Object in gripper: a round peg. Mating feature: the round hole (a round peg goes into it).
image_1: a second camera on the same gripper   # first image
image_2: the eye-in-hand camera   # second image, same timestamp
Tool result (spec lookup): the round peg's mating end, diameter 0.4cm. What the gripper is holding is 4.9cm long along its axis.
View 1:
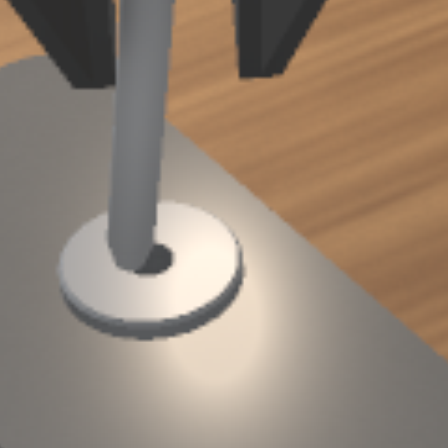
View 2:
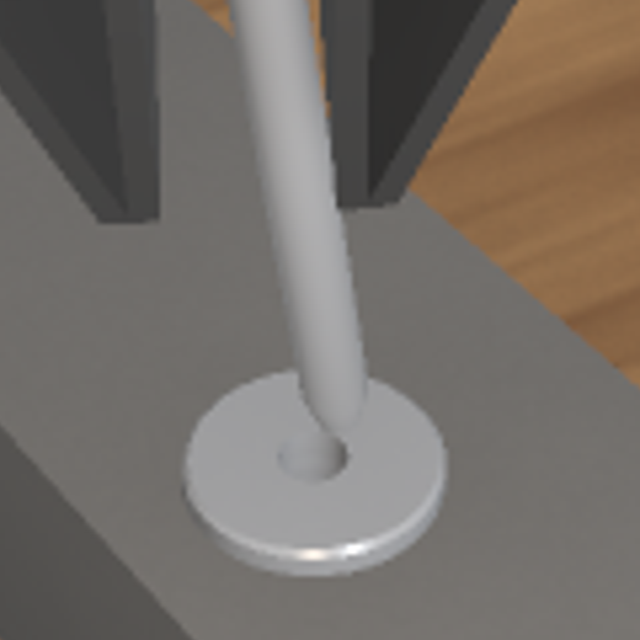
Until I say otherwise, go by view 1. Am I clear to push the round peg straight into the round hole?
Not yet. Tilt the round peg's back end 8° left, pivoting on its tip. Shift the round peg 1.8 mm right and 1.5 mm farther from the camera. Then push it straight in.
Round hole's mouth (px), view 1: (149, 259)
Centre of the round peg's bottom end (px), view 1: (129, 261)
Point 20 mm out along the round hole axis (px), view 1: (130, 68)
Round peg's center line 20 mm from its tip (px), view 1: (142, 69)
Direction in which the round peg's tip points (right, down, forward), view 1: [-0.04, 0.63, 0.78]
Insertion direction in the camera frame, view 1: [0.09, 0.64, 0.76]
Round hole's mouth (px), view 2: (313, 456)
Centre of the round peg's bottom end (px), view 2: (339, 419)
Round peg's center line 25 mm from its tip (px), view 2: (279, 72)
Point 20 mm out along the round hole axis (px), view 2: (313, 191)
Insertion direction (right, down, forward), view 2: [0.05, 0.60, 0.80]
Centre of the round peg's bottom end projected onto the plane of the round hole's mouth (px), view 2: (339, 436)
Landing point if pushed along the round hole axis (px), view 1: (130, 273)

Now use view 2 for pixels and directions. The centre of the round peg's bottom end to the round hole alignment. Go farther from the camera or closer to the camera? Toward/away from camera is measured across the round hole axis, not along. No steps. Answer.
Closer

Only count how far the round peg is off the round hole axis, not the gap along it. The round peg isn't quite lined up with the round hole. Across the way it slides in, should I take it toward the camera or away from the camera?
toward

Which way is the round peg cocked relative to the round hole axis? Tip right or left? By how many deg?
Right, 8°
